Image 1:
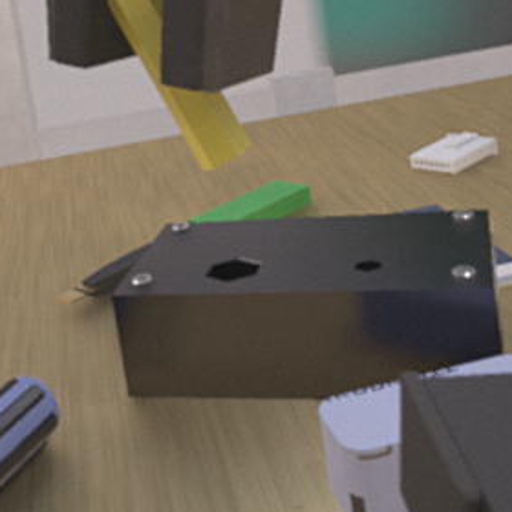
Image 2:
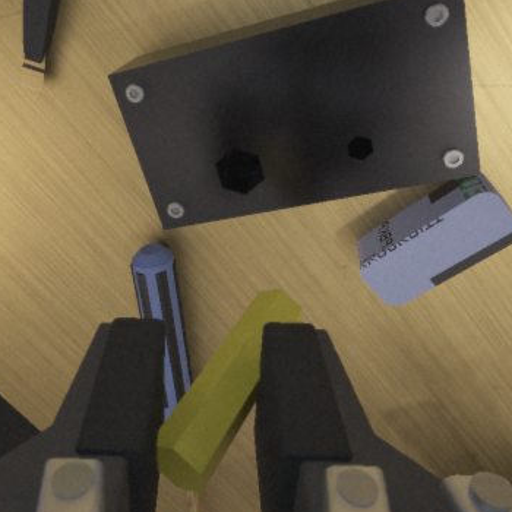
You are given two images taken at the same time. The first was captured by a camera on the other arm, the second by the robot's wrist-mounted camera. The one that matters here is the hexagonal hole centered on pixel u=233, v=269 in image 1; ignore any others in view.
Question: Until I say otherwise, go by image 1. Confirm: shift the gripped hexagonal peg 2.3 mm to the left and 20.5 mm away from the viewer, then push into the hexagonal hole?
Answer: Not yet. Swing the gripped hexagonal peg's tail end 21.1° to the right and 4.7° toward the viewer, pivoting on its tip. Turn it 18.3° anticlockwise, as seen from its tail end. Then make that move, and guide it straight in.
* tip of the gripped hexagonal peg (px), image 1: [227, 156]
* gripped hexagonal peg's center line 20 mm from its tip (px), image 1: [175, 67]
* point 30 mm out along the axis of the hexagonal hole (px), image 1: [212, 136]
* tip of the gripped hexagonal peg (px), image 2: [280, 308]
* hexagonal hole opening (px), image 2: [239, 172]
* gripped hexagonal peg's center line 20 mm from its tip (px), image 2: [232, 380]
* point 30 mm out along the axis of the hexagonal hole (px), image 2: [218, 232]
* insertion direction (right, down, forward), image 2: [0.18, -0.44, 0.88]
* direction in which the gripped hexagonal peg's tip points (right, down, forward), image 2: [0.50, -0.50, 0.71]
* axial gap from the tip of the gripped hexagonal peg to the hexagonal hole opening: 30.9 mm
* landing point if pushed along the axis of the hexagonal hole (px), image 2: [288, 234]
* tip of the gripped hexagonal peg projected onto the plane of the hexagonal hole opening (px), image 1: [250, 308]
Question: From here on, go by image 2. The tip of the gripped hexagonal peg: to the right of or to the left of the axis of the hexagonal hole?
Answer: right
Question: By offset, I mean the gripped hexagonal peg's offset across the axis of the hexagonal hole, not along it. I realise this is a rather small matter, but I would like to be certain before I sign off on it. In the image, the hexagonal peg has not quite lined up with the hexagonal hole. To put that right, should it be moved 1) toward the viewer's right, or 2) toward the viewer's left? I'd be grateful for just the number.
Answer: 2
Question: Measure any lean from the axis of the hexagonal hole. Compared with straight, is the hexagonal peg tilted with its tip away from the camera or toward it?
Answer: It's tilted with its tip toward the camera.
